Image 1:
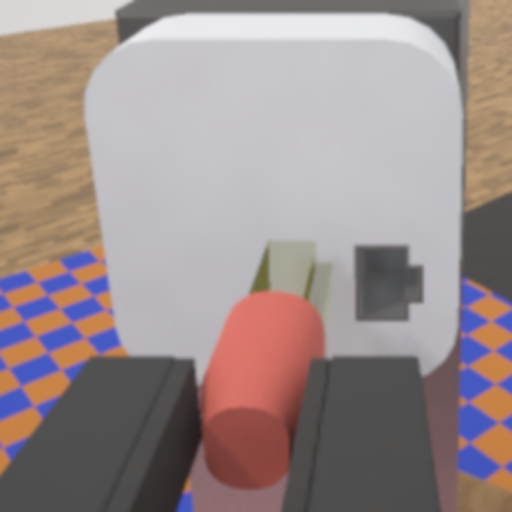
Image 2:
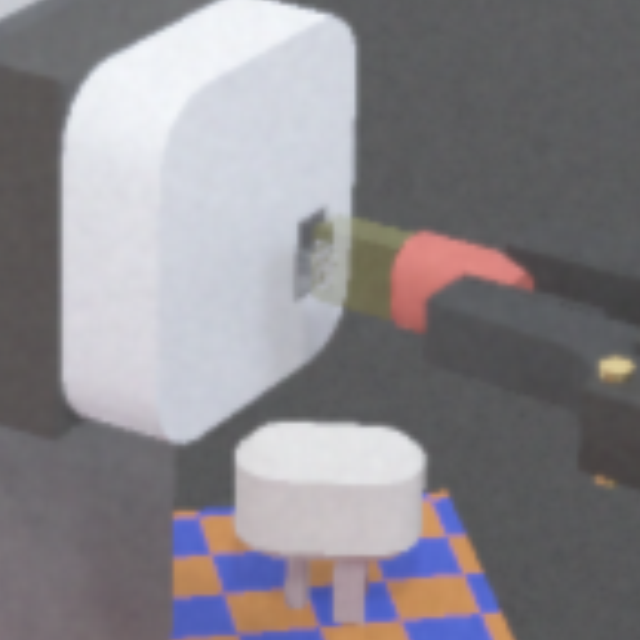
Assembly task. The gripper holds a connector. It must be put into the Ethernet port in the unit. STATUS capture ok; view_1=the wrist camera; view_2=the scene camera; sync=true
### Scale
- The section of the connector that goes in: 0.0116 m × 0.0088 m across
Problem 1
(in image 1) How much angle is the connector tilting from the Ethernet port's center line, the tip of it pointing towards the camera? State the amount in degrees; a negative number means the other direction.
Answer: 0
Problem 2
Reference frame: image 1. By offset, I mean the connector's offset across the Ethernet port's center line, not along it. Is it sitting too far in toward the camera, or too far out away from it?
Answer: Too far in toward the camera
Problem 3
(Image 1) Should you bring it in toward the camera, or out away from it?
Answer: Out away from it
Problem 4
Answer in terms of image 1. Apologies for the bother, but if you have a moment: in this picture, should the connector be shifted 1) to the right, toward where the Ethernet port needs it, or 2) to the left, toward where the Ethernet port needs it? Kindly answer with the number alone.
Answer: 1
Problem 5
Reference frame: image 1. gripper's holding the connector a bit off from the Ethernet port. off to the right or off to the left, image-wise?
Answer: to the left
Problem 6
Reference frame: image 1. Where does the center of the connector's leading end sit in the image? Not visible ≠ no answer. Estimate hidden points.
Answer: [293, 277]
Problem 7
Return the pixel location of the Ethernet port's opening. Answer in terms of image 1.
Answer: [381, 284]
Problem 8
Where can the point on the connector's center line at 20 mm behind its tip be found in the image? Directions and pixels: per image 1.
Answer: [269, 366]
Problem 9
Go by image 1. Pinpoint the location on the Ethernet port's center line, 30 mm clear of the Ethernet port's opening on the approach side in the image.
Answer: [373, 418]
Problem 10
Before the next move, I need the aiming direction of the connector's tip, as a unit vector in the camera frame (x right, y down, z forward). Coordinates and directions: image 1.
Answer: [0.00, -0.33, 0.94]
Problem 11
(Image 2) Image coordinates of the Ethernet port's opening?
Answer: [310, 253]
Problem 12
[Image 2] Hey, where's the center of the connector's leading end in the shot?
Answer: [322, 255]
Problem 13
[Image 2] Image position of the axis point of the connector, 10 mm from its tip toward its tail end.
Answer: [380, 270]
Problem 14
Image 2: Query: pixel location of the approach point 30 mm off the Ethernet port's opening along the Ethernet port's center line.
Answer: [481, 300]
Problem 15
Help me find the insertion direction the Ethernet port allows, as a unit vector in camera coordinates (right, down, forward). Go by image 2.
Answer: [-0.91, -0.22, 0.36]
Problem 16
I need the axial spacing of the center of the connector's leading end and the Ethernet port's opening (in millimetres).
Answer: 9.3
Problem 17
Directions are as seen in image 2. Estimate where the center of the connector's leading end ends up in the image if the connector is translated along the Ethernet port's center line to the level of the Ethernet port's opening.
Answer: [269, 240]
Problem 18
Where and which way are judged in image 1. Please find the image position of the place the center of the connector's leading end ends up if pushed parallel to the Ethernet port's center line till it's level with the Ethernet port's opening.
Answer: [302, 245]
